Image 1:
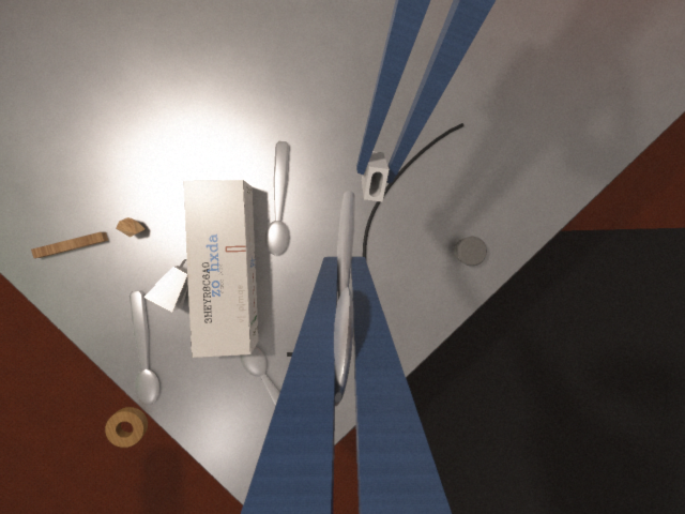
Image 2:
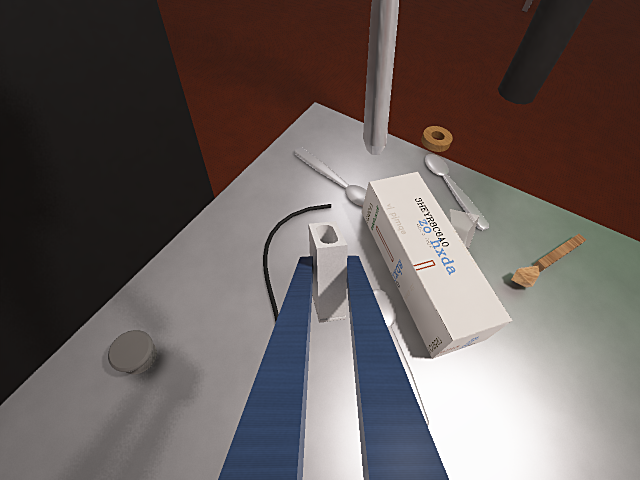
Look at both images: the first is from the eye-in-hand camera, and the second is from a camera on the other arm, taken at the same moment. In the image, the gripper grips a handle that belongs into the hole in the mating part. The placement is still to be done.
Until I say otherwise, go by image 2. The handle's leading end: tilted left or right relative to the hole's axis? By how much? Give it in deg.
left, 2 deg
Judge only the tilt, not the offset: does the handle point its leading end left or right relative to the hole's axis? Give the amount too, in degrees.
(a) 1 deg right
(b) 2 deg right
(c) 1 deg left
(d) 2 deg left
d
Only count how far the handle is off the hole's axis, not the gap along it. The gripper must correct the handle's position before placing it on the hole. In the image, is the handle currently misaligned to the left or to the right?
To the right
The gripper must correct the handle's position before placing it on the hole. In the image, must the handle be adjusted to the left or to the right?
To the left
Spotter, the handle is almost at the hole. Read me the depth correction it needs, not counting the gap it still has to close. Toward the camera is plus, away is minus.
+4.9 mm
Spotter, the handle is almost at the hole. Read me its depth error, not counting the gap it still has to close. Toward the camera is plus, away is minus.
-4.9 mm
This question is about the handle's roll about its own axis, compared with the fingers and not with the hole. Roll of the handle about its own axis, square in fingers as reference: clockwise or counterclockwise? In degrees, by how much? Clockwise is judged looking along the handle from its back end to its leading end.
clockwise, 10 deg
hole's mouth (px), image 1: (376, 184)
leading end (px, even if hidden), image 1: (347, 201)
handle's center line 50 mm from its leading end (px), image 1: (345, 244)
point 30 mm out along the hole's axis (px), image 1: (380, 202)
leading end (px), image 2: (373, 151)
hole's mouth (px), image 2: (326, 233)
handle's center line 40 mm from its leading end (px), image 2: (382, 31)
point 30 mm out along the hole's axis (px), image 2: (325, 164)
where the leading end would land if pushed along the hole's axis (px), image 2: (369, 229)
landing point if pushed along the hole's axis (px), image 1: (347, 181)
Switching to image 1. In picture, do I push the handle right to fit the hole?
Yes
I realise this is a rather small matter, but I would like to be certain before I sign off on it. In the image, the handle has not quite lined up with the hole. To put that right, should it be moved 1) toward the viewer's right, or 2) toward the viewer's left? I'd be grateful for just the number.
1
